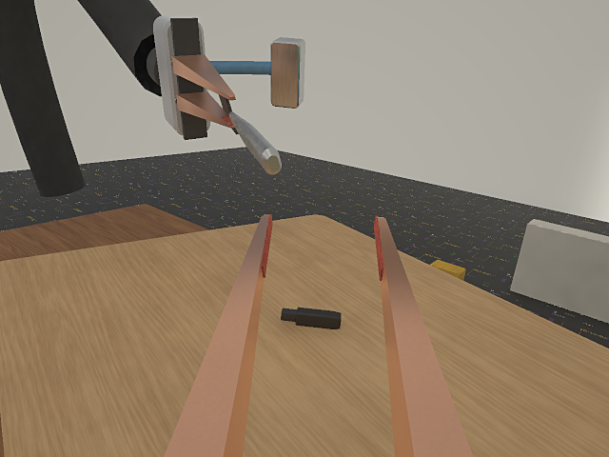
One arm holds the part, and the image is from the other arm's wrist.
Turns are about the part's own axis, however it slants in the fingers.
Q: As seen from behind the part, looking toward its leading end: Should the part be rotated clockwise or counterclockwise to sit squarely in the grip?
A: counterclockwise
